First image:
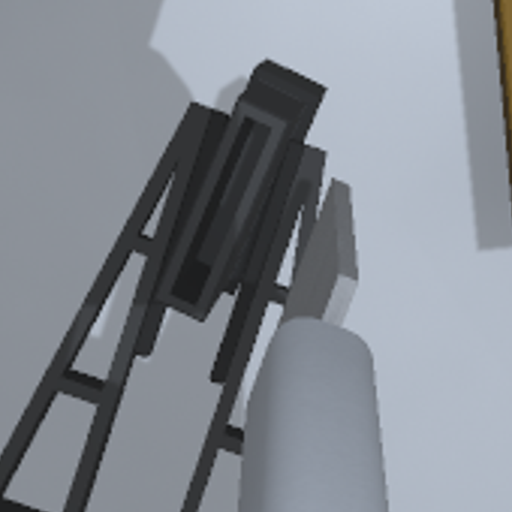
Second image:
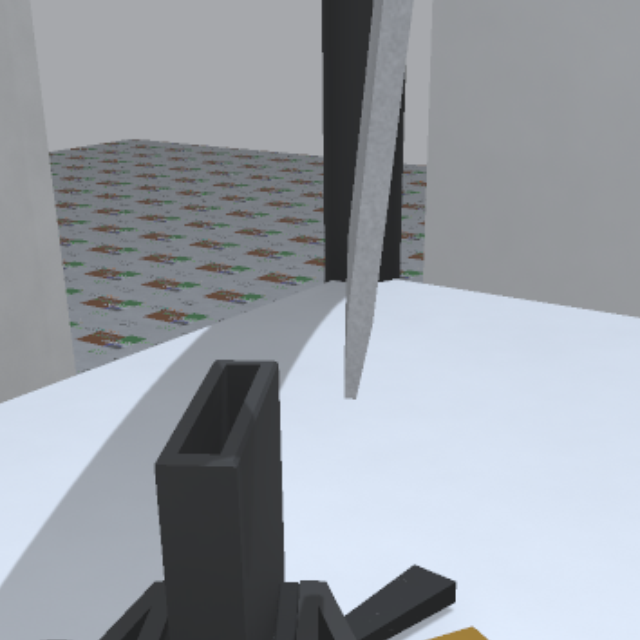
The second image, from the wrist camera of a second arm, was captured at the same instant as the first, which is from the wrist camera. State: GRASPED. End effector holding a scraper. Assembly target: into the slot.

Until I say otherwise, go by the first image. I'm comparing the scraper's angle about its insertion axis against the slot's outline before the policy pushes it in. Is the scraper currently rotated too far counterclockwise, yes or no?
Yes.

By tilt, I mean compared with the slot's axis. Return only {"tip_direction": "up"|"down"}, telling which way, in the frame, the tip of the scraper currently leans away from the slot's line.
{"tip_direction": "up"}

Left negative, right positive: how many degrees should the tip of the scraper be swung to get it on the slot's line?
3.7°

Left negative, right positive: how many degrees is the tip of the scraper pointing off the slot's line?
-3.7°

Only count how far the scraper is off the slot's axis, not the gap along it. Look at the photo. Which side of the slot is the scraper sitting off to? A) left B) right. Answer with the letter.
B

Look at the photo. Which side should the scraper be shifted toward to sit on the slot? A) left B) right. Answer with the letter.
A

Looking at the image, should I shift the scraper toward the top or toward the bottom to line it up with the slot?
Shift it toward the top of the image.

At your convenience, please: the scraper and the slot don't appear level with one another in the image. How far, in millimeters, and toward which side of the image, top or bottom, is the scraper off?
Toward the bottom, 4.7 mm

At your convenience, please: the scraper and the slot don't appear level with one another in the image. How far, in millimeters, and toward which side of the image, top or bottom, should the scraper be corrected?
Toward the top, 4.7 mm
